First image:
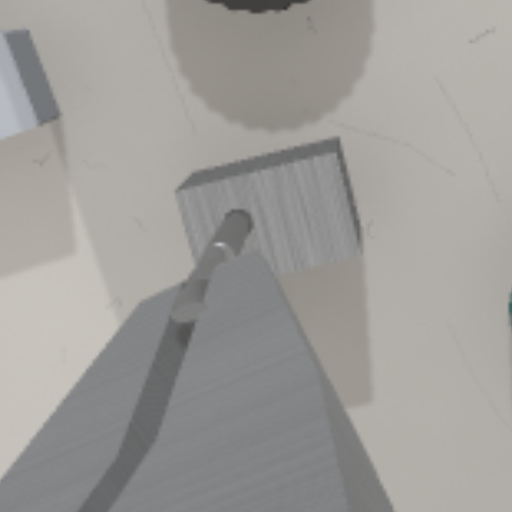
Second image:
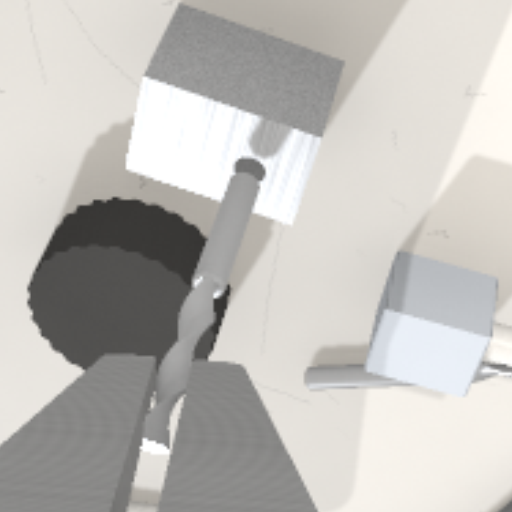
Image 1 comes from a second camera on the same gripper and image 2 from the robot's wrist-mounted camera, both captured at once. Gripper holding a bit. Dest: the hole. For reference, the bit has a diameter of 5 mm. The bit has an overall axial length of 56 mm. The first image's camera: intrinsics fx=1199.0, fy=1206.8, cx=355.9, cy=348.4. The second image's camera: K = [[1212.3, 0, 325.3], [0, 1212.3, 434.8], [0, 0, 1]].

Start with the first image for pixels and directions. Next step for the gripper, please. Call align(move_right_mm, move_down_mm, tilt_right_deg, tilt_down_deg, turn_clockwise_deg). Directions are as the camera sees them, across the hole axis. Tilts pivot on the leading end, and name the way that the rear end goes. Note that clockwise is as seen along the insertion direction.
align(0.0, 0.1, 0, 0, 0)
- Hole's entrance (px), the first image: (238, 223)
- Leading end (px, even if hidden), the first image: (235, 227)
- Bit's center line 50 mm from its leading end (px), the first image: (196, 300)
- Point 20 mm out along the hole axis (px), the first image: (224, 247)
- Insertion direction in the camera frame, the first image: [0.01, -0.29, 0.96]
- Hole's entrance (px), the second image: (249, 170)
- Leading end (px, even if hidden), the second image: (245, 183)
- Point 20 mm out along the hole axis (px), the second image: (221, 249)
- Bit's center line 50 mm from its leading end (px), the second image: (163, 410)
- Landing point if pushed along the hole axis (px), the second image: (249, 170)
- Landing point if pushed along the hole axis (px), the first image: (238, 223)
